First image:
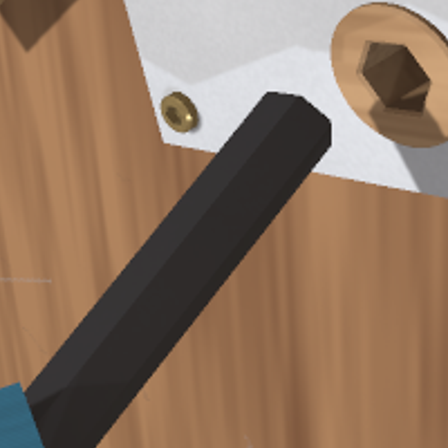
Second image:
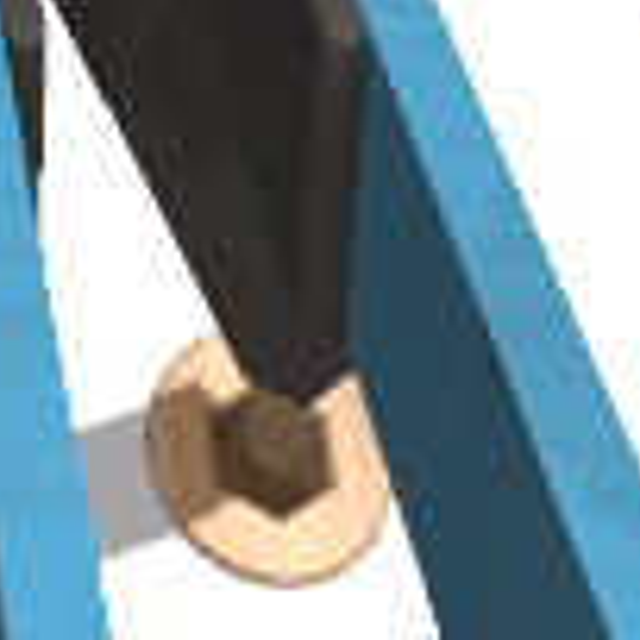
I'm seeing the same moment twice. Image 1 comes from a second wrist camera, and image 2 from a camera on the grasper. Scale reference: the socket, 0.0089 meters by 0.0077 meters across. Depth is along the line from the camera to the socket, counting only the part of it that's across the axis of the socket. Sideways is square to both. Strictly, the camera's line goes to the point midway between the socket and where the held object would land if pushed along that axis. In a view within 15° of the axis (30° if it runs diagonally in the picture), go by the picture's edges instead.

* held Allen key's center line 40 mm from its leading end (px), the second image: x=180, y=85
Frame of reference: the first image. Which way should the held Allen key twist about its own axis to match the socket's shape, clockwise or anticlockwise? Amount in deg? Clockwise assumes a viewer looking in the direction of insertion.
0°
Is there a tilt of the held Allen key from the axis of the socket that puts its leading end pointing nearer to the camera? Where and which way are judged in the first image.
yes
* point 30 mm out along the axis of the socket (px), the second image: x=367, y=275
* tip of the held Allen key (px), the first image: x=301, y=115
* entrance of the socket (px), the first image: x=393, y=78
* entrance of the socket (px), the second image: x=271, y=448
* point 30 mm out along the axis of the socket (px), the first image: x=192, y=202
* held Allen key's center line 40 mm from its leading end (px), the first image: x=73, y=402
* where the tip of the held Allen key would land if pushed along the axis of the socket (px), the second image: x=266, y=400
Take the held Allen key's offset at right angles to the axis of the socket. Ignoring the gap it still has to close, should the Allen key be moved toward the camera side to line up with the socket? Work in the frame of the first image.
Yes
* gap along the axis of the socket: 10.6 mm
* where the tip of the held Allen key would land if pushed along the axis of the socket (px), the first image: x=368, y=74
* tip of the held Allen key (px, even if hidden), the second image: x=297, y=343
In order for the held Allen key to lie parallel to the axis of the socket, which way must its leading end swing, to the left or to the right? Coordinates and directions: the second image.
left
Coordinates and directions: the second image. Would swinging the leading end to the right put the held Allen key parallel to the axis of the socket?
no
